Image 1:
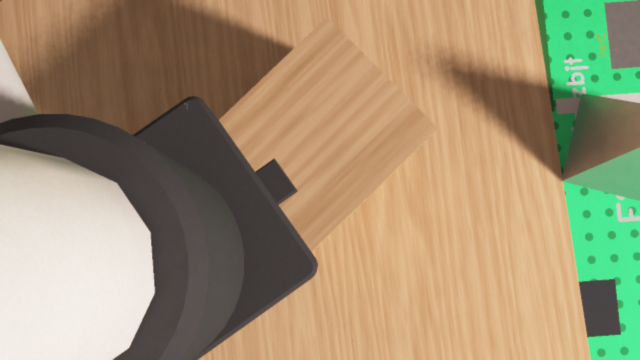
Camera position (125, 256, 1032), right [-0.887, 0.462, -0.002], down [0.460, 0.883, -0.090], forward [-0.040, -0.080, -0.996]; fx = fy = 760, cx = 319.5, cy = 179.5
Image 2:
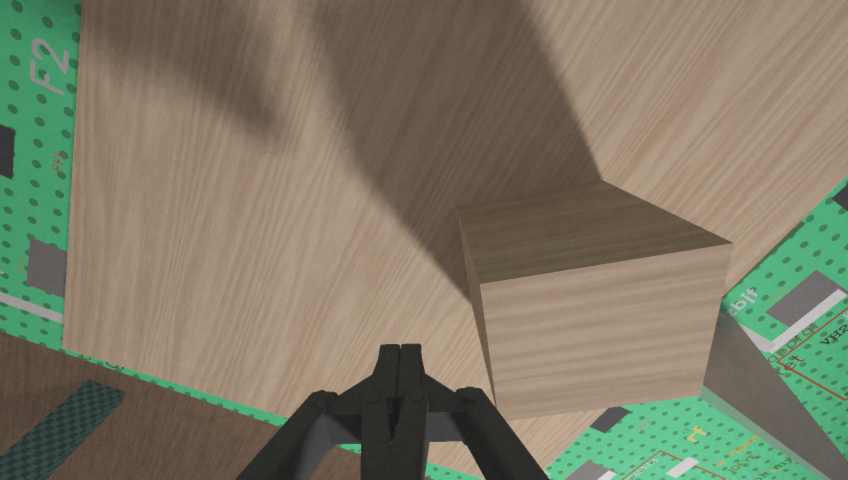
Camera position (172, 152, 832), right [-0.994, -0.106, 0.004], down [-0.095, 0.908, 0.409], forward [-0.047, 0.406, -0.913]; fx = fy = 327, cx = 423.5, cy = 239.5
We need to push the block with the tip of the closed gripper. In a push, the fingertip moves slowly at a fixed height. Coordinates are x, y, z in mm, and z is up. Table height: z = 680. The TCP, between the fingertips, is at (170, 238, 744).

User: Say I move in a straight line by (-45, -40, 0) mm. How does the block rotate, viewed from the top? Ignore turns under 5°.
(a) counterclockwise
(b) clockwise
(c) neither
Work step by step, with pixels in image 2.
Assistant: The push goes from (401, 359) to (556, 273).
In image 2, it goes mostly right.
The center of mass is at (557, 285). Projected to the push's height, it's at (589, 330).
The push's line passes above the center of mass.
Pushing right, above the center of mass, turns it clockwise.
Answer: b

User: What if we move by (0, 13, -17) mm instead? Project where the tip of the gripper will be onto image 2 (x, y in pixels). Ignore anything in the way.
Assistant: (401, 351)

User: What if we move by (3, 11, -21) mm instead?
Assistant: (395, 342)
